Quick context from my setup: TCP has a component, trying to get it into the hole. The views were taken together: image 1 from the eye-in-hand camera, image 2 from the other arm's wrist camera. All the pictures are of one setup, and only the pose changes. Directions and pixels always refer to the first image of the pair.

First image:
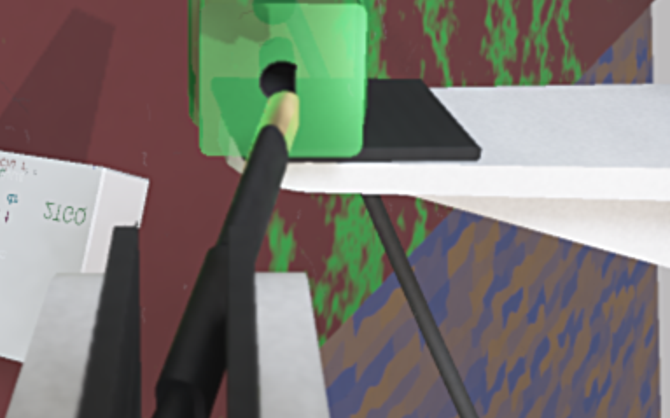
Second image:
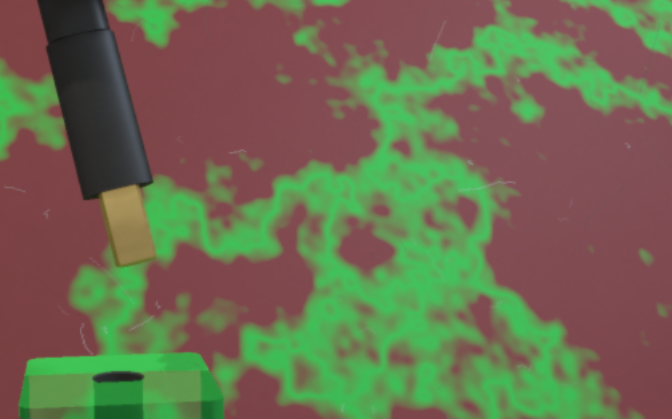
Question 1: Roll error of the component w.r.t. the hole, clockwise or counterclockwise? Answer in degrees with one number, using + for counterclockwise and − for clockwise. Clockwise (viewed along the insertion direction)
0.0
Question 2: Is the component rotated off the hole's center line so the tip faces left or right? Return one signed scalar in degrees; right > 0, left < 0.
16.0
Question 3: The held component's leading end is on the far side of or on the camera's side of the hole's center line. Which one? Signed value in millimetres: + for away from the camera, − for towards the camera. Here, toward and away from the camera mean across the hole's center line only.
-2.0
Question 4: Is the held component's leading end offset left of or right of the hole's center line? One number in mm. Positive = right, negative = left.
0.3
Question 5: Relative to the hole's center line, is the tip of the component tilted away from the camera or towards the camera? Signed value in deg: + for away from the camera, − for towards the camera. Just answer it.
-10.9
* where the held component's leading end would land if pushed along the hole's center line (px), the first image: (282, 64)

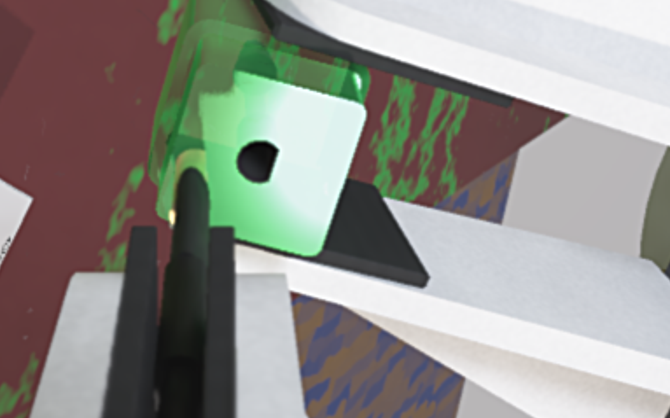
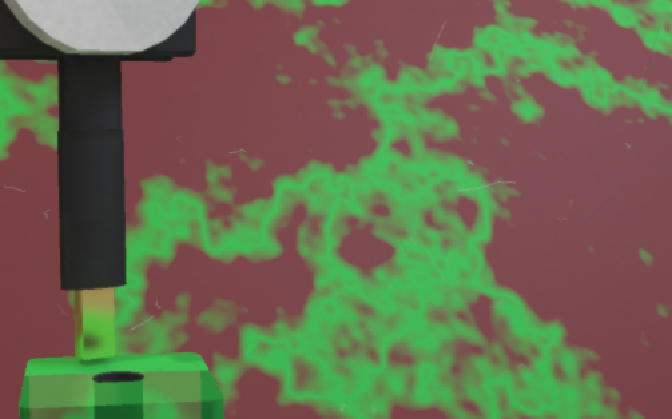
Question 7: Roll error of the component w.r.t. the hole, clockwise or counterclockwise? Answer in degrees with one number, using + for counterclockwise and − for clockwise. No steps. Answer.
18.9
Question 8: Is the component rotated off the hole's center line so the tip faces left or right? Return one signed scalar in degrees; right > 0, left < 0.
0.0
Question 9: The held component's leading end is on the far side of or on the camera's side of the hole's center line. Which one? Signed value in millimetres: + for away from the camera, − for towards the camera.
0.2
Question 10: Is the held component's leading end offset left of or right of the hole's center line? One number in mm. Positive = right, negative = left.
-6.6
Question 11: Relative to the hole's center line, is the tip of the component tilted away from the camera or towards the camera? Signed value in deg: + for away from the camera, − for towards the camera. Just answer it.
0.0
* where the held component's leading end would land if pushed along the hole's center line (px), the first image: (195, 163)

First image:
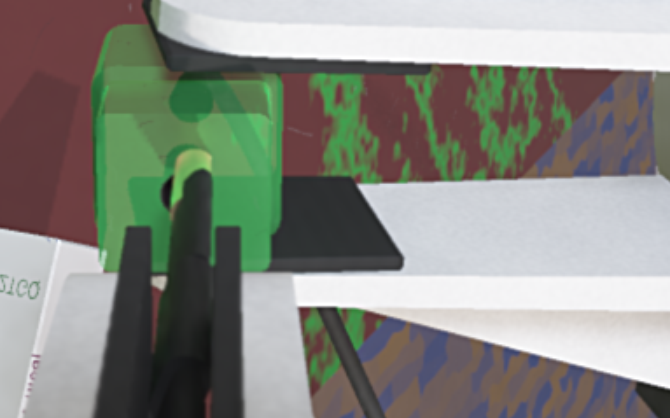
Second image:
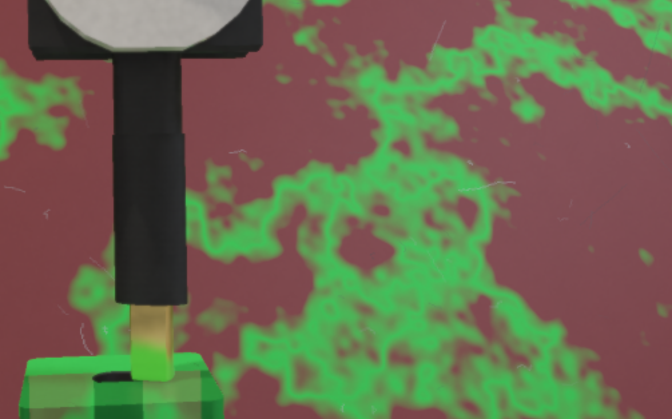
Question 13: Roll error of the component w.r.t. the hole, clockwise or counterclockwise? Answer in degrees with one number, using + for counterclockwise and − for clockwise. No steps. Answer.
-20.3
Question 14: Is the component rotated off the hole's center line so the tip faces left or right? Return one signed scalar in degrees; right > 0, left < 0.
0.0
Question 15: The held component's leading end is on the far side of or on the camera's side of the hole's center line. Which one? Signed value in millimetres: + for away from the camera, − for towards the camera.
-3.3
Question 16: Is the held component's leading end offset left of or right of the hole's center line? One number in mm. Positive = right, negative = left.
0.9
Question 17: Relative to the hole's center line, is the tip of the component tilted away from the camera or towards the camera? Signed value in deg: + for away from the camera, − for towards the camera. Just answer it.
0.0
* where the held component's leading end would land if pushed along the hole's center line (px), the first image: (194, 165)

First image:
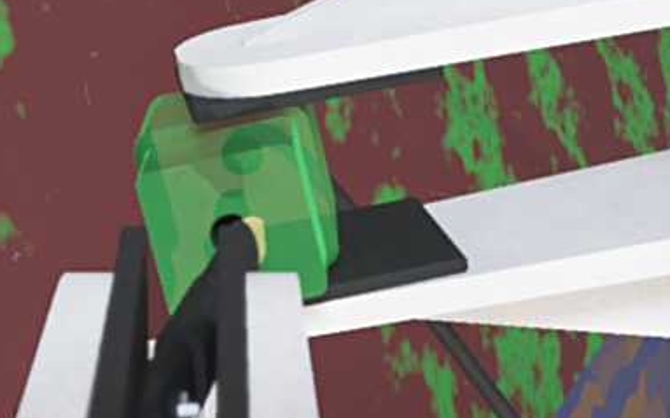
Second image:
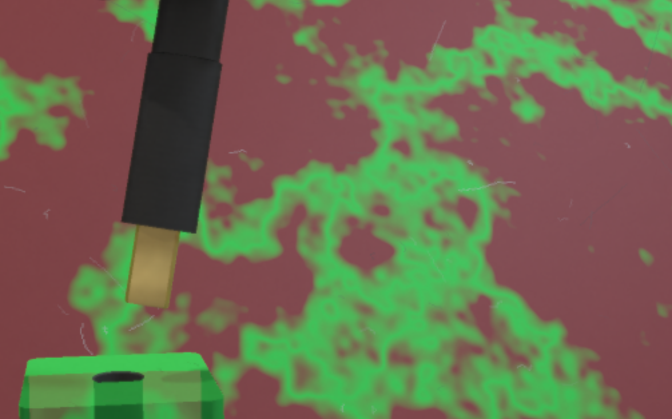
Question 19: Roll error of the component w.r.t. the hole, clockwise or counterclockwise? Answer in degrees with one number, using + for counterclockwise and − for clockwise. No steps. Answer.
-8.2
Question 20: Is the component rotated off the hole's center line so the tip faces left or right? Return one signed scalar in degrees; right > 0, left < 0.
7.1
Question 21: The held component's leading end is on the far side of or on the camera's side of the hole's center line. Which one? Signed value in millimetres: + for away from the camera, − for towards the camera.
-3.5
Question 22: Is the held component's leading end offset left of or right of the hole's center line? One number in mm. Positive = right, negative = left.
2.3
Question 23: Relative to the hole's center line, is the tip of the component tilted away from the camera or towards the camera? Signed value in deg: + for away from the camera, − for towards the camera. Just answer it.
8.5
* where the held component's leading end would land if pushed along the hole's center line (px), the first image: (255, 207)
